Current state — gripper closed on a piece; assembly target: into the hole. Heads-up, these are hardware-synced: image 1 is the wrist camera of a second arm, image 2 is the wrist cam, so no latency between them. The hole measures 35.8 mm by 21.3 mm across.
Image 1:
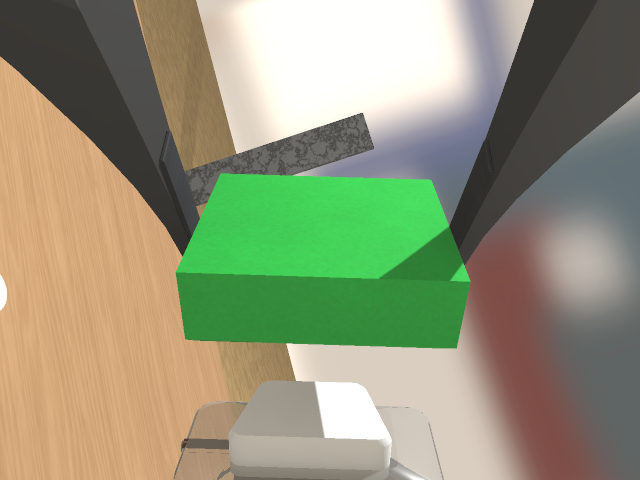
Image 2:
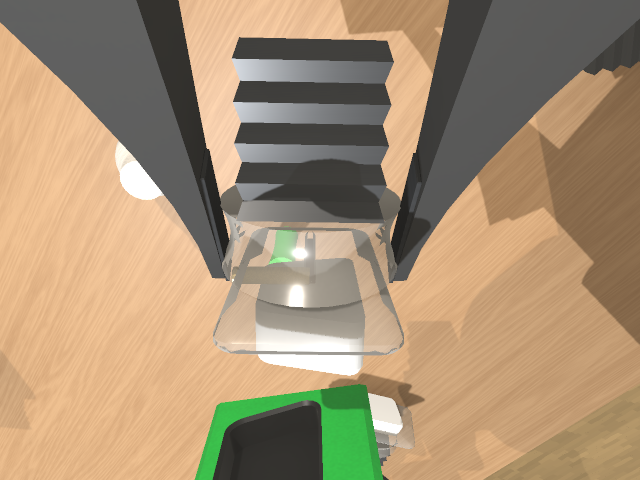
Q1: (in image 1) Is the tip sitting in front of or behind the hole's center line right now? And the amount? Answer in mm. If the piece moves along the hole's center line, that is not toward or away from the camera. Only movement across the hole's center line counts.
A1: 12.6 mm in front
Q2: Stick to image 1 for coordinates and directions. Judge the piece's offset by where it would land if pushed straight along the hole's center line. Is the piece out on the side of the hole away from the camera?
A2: No
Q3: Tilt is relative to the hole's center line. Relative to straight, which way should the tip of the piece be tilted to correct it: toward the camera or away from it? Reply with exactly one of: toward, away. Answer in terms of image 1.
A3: toward
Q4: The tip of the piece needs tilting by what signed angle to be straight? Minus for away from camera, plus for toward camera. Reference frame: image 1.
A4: +9°
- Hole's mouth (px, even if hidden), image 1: [325, 276]
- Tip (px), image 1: [311, 407]
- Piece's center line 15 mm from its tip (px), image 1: [310, 460]
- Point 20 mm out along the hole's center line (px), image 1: [323, 346]
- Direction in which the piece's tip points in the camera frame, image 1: [0.02, -0.93, -0.37]
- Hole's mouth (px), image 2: [269, 455]
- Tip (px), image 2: [308, 332]
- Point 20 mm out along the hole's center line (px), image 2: [252, 374]
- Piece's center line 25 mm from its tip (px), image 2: [310, 214]
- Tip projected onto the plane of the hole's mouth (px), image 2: [326, 440]
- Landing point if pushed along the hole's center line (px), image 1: [313, 312]
